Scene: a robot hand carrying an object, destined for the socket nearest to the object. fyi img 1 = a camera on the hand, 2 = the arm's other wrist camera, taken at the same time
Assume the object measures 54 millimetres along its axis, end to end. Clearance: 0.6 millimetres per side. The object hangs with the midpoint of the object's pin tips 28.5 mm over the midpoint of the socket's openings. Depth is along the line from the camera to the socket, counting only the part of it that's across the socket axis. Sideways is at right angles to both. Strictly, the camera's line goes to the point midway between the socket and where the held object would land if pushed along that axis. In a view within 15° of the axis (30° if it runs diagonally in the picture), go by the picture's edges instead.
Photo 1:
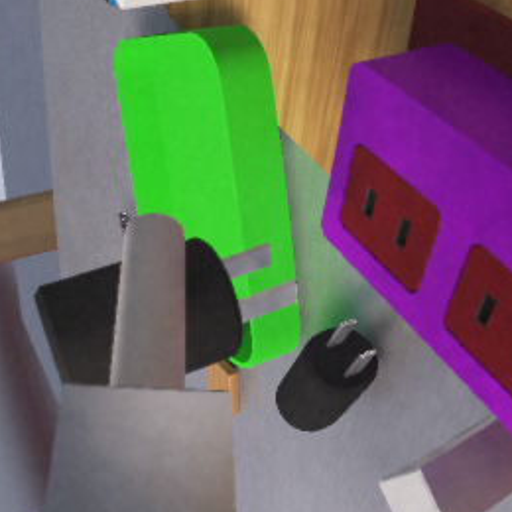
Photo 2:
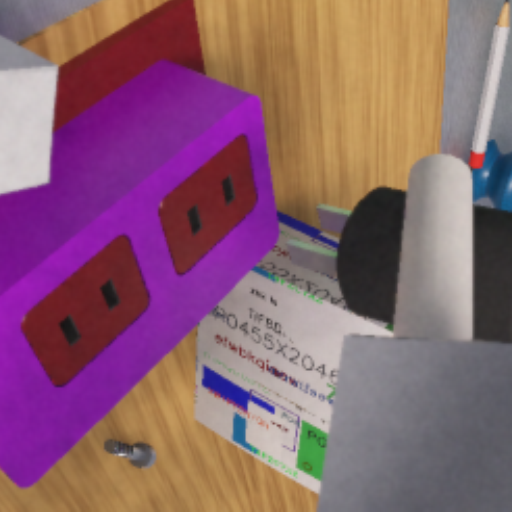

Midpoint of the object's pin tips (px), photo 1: x=282, y=271
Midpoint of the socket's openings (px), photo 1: x=385, y=218
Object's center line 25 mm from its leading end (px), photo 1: x=179, y=309
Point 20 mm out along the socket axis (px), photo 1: x=318, y=242
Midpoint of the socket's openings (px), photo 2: x=212, y=205
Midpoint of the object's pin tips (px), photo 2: x=304, y=233
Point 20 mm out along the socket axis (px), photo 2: x=276, y=237
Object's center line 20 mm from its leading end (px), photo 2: x=385, y=254
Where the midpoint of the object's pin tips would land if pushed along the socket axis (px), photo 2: x=209, y=186
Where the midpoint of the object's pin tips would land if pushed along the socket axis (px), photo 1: x=379, y=235

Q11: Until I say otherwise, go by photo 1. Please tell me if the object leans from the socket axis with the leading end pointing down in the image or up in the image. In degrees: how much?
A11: 2° up

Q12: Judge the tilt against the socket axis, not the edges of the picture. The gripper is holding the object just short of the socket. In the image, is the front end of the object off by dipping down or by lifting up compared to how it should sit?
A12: up

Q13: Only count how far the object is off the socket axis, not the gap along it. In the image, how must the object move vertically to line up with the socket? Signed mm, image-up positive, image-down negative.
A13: +3.5 mm

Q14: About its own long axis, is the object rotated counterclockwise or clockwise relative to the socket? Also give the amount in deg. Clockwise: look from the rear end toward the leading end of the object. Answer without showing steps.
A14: 1° clockwise

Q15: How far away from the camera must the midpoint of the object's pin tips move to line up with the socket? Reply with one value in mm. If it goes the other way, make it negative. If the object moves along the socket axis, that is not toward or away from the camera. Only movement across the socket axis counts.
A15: -4.6

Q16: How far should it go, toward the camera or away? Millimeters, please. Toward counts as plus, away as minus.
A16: +4.6 mm

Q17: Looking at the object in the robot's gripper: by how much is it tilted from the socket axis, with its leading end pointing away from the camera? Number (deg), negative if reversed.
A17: -9

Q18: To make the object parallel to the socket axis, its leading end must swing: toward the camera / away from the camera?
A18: Away
